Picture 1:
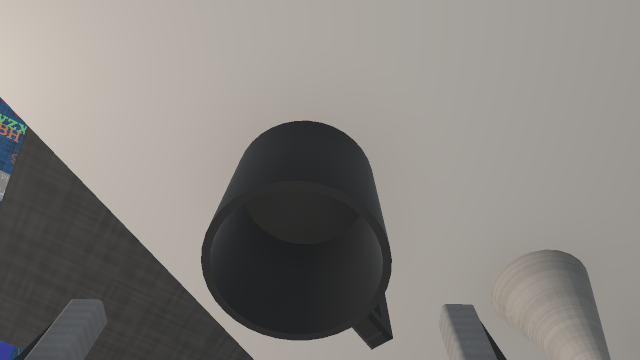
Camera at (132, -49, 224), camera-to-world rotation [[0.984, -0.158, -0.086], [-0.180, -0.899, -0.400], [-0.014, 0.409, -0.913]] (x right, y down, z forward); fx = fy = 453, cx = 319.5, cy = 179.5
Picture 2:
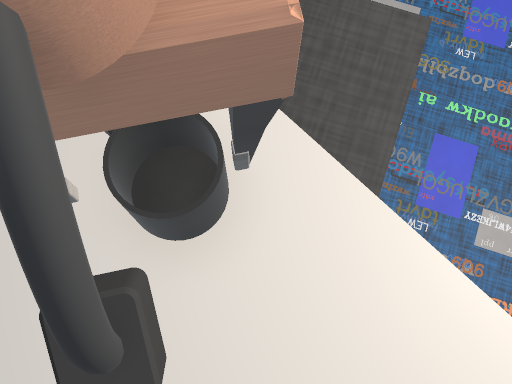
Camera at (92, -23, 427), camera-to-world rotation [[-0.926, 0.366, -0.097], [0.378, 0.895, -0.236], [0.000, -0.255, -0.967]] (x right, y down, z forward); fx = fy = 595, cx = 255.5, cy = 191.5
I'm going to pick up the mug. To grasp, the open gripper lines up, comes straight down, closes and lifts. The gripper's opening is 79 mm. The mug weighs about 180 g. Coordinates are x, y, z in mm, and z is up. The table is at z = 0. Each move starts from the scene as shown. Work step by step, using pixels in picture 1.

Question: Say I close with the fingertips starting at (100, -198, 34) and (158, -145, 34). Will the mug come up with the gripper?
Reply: Open fingertips: (314, 297) and (418, 189)
Their height above the table: 34 mm
Way in: clear.
The fingers overlap it by 41 mm from their tips.
Width at the pads: 31 mm
Once gripped, the pads press on it head-on.
Weight: about 180 g
Center of mass: (309, 223), 28 mm horizontally from the middle of where it's gripped
The pads can hold that.
Answer: Yes.

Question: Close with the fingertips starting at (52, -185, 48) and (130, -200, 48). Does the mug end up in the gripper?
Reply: Open fingertips: (213, 309) and (375, 312)
Their height above the table: 48 mm
Way in: a finger hits the mug at (379, 338).
Answer: No.
